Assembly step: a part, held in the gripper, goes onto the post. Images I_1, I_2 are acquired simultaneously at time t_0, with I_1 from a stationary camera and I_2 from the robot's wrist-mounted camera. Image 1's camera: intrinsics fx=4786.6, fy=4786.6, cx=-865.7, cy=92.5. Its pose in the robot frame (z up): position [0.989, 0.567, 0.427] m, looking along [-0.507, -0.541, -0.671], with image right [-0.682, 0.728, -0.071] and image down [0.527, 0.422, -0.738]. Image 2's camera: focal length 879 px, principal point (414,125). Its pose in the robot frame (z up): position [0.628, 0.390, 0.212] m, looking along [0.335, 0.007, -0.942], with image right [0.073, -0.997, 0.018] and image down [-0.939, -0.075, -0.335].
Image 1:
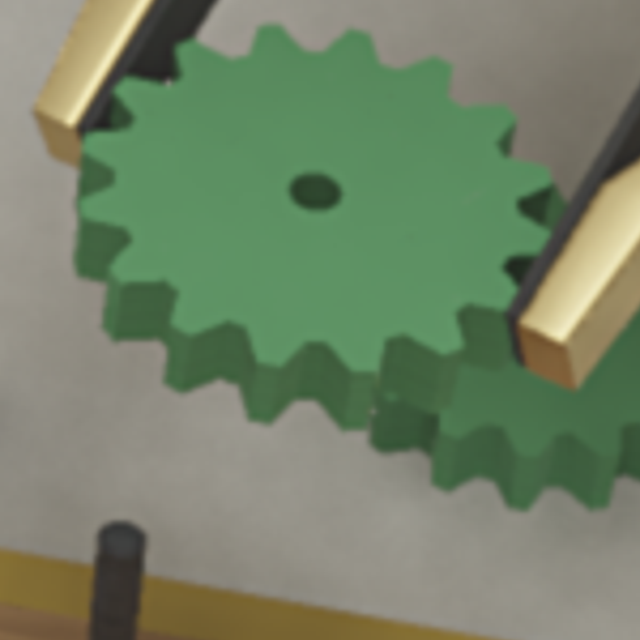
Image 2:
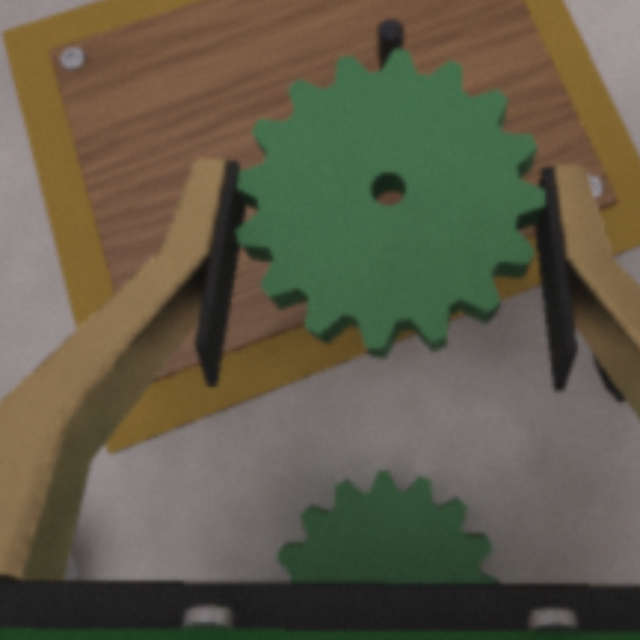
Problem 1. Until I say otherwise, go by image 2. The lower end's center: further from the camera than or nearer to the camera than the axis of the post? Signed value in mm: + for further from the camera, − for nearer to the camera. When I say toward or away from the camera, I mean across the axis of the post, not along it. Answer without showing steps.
-37
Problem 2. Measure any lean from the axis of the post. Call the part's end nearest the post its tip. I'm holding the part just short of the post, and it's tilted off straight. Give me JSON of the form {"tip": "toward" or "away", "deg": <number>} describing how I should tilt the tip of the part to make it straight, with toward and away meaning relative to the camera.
{"tip": "away", "deg": 4}
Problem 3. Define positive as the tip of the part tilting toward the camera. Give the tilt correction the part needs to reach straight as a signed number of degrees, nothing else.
-4
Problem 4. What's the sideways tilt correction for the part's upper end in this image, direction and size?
Right, 3°
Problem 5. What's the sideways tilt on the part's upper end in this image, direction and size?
Left, 3°
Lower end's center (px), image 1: (305,252)
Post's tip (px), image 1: (122,533)
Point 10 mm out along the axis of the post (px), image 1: (129,466)
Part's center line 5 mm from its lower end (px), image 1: (310,220)
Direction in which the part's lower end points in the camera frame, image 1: [0.07, 0.68, 0.73]
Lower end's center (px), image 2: (392,207)
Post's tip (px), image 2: (390,29)
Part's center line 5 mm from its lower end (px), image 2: (390,197)
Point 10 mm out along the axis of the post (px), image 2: (390,4)
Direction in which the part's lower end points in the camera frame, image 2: [0.03, 0.39, 0.92]
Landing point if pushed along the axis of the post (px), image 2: (392,221)
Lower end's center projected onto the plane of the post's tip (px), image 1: (296,319)
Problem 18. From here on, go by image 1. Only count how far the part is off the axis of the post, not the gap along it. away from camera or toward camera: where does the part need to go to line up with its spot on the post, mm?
toward camera, 34 mm
